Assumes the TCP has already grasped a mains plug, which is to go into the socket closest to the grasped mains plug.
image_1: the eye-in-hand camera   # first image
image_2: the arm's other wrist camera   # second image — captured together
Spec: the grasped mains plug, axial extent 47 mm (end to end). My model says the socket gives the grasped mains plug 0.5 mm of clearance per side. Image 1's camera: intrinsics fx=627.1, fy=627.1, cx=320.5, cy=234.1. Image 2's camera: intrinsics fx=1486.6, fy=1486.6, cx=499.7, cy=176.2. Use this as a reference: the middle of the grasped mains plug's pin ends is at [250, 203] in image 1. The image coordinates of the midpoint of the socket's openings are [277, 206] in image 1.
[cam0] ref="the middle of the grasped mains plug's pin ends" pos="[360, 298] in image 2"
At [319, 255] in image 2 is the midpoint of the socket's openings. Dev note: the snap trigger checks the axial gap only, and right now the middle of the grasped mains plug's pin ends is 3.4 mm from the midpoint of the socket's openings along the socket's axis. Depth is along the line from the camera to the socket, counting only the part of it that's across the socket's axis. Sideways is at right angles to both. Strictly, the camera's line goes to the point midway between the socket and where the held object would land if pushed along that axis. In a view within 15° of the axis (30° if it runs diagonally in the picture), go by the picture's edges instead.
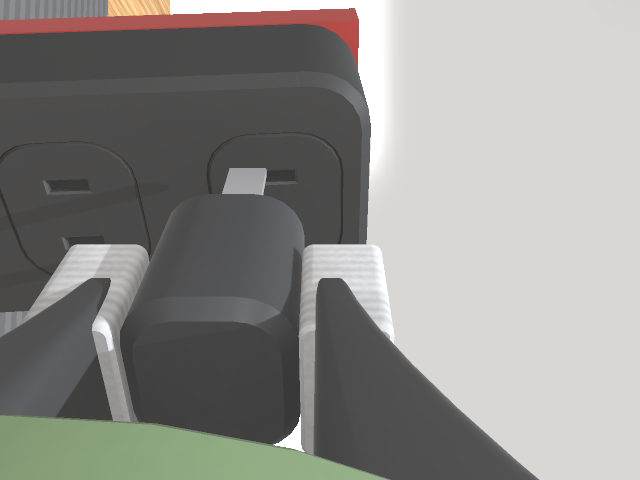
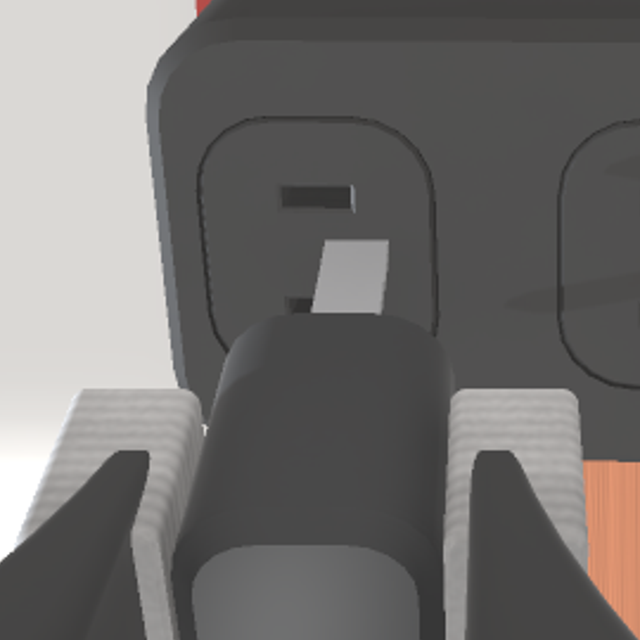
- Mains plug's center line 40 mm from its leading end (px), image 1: [219, 352]
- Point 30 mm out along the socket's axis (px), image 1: [279, 321]
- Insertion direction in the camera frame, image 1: [-0.06, -0.61, 0.79]
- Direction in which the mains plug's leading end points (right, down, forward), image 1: [0.00, -0.51, 0.86]
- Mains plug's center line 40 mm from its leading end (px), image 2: [318, 582]
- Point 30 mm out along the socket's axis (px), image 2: [257, 405]
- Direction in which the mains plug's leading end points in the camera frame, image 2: [0.00, -0.49, 0.87]
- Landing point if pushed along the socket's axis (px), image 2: [365, 283]
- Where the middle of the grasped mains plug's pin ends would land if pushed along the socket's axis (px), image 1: [250, 193]

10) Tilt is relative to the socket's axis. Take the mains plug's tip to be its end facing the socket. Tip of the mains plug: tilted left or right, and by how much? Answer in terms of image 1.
Right by 4°

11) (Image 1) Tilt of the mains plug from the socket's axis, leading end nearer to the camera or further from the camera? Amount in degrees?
Further, 7 degrees

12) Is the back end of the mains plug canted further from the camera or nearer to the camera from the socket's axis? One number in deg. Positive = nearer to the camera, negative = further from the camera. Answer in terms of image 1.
7

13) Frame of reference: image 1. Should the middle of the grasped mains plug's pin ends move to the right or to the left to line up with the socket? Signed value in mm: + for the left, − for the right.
-5

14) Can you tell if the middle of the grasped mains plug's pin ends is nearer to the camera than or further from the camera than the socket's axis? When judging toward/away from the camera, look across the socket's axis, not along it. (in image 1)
Nearer

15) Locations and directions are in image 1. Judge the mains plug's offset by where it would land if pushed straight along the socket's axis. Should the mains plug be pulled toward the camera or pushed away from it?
pushed

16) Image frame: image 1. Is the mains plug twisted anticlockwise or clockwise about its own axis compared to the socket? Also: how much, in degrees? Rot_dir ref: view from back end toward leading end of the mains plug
Clockwise, 1 degree

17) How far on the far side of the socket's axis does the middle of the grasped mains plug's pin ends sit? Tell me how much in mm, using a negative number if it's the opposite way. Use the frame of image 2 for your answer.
1

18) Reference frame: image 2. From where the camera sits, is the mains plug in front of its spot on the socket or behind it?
behind
